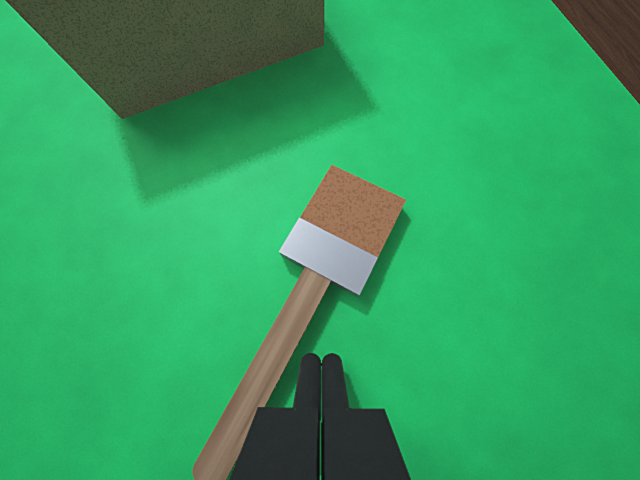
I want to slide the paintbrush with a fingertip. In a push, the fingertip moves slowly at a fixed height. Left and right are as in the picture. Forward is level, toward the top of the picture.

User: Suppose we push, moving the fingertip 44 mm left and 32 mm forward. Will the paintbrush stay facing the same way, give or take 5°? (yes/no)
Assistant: no
